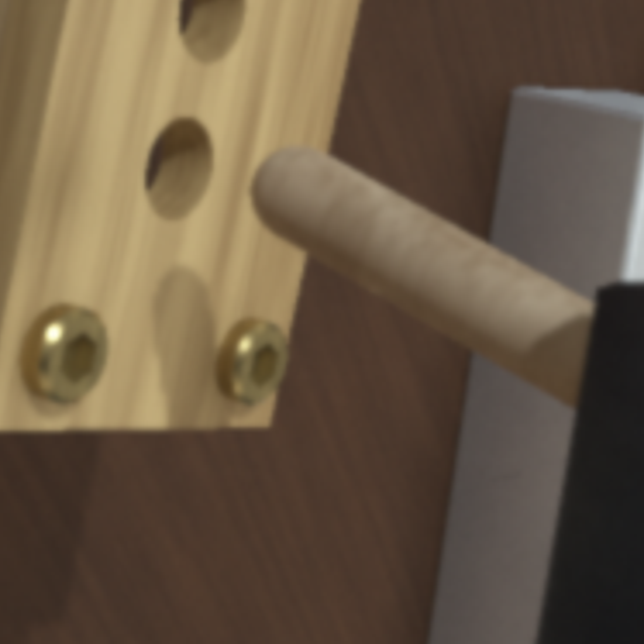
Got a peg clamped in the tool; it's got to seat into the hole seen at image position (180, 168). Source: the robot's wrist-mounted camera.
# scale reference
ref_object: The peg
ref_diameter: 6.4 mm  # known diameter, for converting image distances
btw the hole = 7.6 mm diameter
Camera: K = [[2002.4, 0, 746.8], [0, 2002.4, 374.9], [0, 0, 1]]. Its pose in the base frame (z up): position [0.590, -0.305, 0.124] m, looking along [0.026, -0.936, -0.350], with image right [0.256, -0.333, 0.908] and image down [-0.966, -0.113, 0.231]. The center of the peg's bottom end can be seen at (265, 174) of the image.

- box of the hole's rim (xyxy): [144, 116, 213, 220]
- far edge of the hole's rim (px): (211, 176)
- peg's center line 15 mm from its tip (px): (433, 270)
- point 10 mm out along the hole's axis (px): (295, 196)
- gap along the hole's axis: 10.7 mm
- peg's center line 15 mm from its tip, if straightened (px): (455, 219)
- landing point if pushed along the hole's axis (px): (138, 144)
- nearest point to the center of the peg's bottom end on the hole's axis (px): (303, 198)

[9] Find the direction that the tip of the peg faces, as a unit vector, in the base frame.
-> [0.24, -0.02, -0.97]

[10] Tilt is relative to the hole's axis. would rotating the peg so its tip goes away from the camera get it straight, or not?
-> no

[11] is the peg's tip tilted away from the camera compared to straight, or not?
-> yes

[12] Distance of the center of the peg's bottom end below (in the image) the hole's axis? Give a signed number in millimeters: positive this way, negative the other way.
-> -1.0

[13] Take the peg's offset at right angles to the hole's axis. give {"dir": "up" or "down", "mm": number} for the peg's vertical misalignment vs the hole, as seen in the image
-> {"dir": "up", "mm": 1.0}

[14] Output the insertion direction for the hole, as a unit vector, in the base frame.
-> [0.00, 0.00, -1.00]

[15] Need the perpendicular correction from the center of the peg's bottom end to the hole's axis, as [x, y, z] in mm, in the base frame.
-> [-0.7, -5.1, 0.0]

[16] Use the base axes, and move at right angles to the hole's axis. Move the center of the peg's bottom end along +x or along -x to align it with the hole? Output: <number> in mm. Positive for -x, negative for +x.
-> 0.7

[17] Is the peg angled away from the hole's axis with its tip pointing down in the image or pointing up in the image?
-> up

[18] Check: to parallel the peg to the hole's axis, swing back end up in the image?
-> yes

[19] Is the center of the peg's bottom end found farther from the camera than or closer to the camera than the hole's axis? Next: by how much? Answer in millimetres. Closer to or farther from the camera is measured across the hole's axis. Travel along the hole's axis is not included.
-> 5.1 mm closer

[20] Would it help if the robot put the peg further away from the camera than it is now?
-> Yes
